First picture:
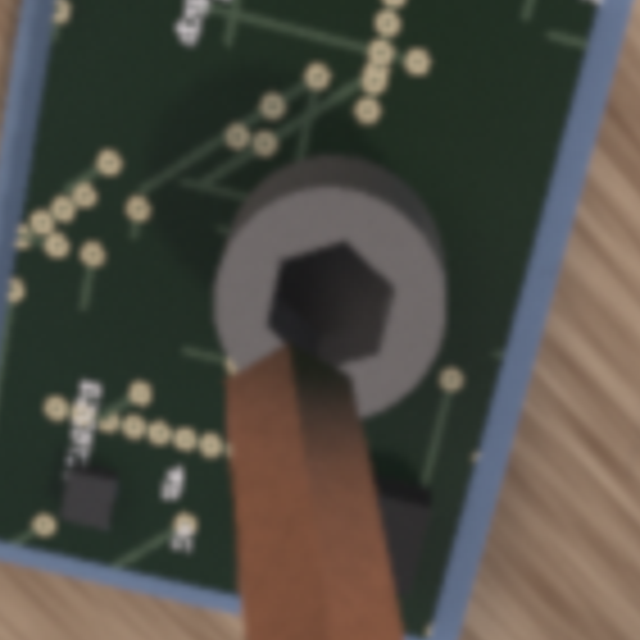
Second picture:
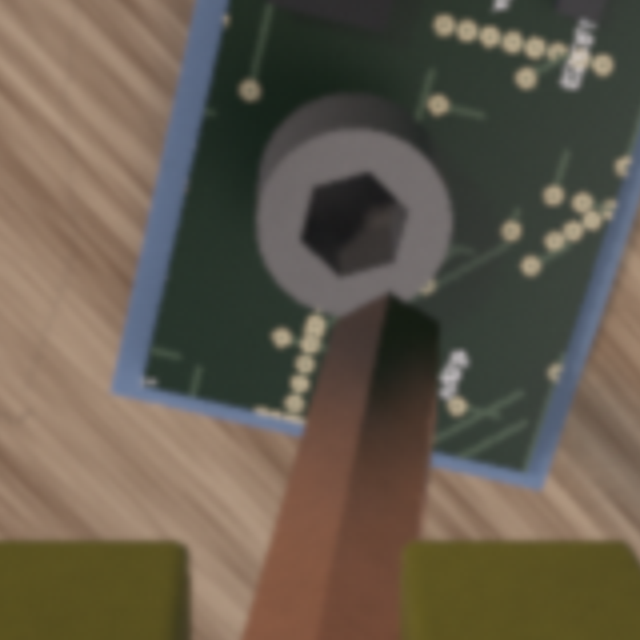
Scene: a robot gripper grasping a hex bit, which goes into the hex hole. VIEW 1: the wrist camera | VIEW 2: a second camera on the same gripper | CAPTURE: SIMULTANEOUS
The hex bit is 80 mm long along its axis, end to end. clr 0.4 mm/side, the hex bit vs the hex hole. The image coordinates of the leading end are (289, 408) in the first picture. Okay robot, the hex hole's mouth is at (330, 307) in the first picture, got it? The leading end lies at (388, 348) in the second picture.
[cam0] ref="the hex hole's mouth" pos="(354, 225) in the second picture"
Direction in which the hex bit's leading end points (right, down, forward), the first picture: [-0.09, -0.57, 0.82]
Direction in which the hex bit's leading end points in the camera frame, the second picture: [0.09, -0.36, 0.93]
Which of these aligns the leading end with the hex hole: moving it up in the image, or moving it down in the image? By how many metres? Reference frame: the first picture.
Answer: Down, 0.0005 m
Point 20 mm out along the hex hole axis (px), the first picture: (321, 394)
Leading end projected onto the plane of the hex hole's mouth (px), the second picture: (375, 231)
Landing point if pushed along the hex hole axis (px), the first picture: (304, 299)
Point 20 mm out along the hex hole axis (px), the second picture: (361, 316)
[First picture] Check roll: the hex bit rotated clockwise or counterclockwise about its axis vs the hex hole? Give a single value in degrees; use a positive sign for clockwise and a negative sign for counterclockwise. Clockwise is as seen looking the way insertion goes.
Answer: -14
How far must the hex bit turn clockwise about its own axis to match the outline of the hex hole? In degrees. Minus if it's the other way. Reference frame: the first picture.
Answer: 14
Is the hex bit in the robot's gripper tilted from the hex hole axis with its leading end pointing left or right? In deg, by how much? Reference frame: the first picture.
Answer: Left, 5 deg
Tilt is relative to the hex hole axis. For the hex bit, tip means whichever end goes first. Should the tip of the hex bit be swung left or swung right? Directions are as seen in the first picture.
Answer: It should be swung right.
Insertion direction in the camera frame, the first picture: [0.00, -0.48, 0.88]
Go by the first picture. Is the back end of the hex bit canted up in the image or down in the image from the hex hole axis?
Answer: Down
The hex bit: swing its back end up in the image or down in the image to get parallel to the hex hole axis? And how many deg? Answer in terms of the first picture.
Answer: Up, 6 deg
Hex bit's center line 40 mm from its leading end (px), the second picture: (346, 564)
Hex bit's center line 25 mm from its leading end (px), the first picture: (317, 617)
